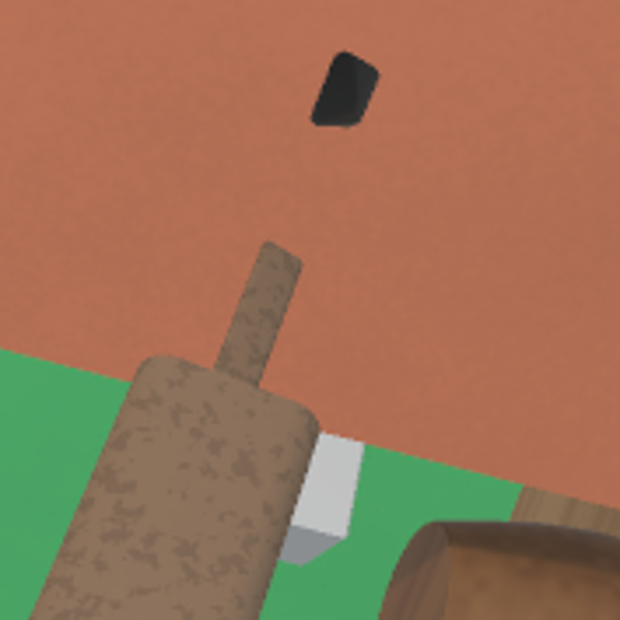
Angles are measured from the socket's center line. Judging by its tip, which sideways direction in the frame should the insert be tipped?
Left

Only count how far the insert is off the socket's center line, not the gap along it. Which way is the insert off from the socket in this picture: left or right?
left

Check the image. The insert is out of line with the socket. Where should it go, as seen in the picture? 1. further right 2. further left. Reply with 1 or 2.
1

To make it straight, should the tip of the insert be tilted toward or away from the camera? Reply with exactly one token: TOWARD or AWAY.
AWAY

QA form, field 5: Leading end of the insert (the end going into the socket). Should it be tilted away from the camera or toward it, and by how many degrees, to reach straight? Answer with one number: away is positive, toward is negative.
8°
